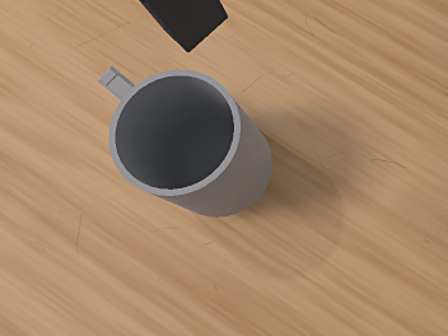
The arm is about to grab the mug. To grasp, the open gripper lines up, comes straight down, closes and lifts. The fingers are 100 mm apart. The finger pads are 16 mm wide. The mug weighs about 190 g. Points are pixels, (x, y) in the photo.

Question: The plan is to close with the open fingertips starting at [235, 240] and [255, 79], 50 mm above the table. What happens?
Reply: It slips out as the fingers close.
